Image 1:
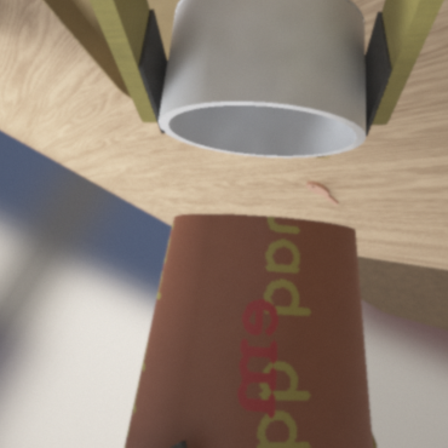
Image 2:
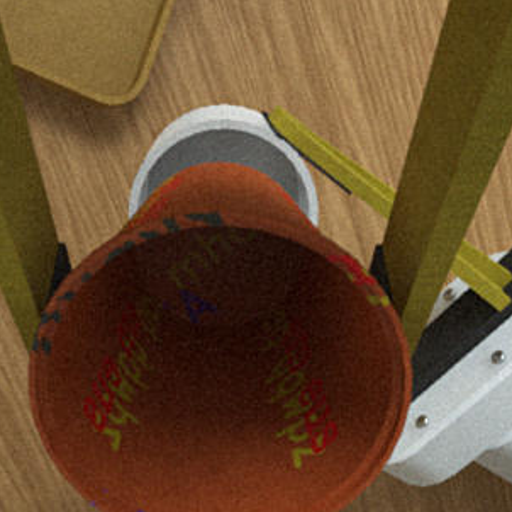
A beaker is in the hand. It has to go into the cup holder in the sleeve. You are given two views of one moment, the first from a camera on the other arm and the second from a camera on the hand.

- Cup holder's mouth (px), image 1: [262, 135]
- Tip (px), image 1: [264, 225]
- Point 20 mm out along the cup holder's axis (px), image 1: [256, 214]
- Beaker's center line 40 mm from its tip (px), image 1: [251, 419]
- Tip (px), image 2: [219, 249]
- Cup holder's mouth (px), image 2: [223, 217]
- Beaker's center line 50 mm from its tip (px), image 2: [219, 335]
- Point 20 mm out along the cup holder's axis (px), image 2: [223, 239]
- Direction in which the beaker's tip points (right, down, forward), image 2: [0.00, -0.42, 0.91]
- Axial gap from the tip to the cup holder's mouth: 22.5 mm
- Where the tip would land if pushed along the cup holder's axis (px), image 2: [219, 224]
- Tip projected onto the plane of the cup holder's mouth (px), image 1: [270, 135]
